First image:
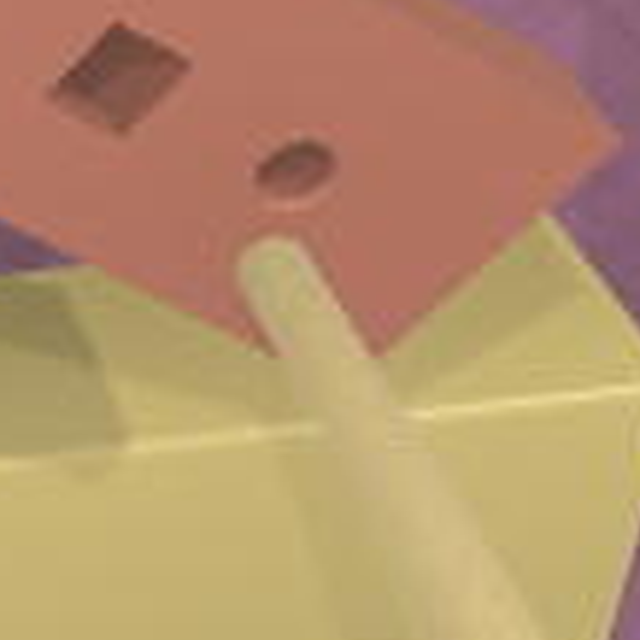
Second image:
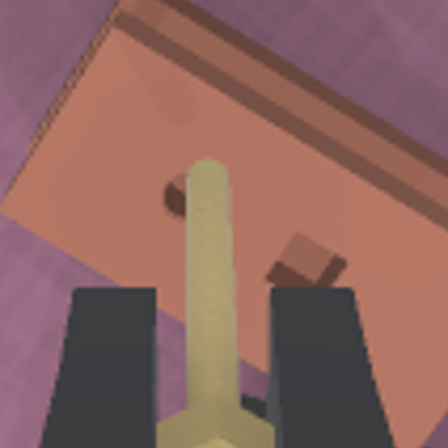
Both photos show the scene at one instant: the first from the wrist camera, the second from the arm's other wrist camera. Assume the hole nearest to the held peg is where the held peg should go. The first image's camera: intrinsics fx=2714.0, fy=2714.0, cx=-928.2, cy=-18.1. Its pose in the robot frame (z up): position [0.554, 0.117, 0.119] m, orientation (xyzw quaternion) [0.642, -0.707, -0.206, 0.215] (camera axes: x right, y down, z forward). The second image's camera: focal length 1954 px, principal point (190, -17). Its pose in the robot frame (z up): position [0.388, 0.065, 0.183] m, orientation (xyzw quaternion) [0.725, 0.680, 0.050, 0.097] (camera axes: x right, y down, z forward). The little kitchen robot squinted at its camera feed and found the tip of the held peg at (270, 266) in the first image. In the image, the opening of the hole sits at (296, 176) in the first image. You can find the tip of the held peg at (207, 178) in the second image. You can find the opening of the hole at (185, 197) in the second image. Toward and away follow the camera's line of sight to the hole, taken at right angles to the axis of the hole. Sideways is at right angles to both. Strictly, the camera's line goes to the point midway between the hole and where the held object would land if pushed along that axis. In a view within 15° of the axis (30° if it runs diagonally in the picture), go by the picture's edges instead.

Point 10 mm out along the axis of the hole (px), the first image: (370, 288)
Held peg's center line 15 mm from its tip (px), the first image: (371, 434)
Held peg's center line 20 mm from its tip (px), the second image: (209, 263)
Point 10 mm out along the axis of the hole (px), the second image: (179, 230)
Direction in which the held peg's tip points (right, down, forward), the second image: [0.00, -0.28, 0.96]
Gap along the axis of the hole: 0.0041 m
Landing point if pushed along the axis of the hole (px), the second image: (209, 166)
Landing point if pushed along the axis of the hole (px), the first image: (243, 221)
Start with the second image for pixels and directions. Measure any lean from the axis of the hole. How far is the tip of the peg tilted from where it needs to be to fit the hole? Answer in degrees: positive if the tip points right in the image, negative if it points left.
-4°
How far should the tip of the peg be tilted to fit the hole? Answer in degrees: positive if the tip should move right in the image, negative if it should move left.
+4°
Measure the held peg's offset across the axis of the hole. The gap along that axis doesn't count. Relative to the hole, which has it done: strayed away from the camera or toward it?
toward
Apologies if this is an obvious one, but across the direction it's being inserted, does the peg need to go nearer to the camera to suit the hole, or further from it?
further
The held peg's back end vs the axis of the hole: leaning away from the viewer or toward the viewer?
Away
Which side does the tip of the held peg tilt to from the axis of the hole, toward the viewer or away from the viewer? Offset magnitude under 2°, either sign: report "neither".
Toward
